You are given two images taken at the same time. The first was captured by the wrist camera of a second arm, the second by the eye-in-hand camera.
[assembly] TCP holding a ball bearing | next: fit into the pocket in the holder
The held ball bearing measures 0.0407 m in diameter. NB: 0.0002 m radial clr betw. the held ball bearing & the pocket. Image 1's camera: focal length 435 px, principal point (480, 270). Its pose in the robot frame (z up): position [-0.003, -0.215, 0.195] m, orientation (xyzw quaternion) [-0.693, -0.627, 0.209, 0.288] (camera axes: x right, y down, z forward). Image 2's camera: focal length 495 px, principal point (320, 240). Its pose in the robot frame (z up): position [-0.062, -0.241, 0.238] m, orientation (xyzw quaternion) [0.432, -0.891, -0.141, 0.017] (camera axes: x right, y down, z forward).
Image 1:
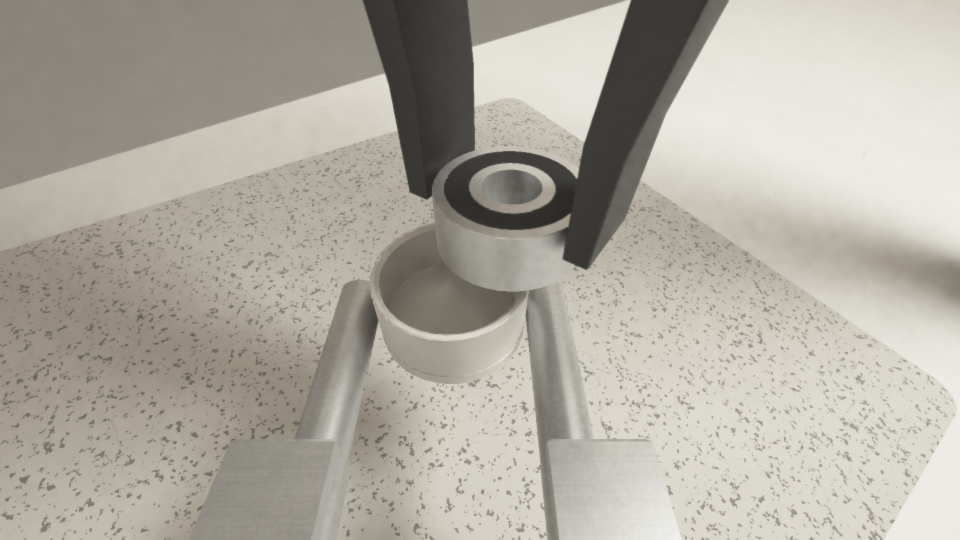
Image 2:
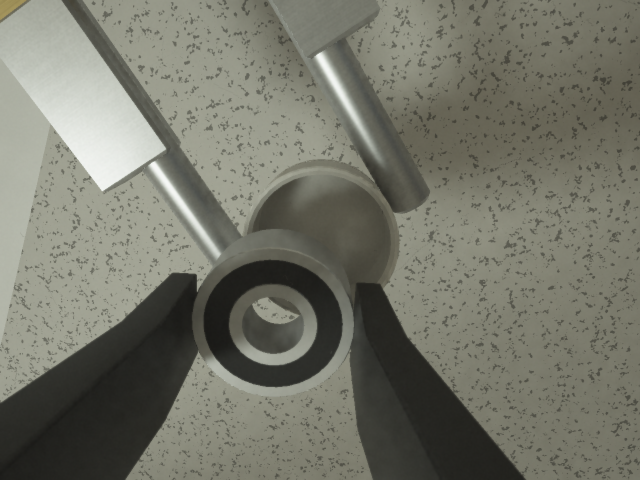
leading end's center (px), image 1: (508, 237)
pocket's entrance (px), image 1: (450, 272)
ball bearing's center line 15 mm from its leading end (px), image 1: (511, 193)
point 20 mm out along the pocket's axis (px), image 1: (446, 220)
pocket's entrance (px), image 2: (320, 245)
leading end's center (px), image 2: (278, 298)
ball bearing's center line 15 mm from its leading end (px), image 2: (273, 321)
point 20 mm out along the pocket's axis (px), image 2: (319, 265)
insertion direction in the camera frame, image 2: [0.02, -0.25, 0.97]
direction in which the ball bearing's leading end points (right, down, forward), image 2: [0.00, -0.28, 0.96]
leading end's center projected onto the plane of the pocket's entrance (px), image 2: (281, 287)
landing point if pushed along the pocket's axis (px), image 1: (507, 259)

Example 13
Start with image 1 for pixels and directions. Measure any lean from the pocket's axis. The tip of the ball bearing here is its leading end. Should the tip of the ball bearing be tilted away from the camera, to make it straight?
Yes

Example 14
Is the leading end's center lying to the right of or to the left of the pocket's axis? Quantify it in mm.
right, 17 mm

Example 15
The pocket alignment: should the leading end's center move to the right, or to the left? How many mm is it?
left, 17 mm

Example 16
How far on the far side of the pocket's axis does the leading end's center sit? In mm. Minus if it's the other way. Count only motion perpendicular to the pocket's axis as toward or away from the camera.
5

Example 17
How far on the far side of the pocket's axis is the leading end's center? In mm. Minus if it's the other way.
5
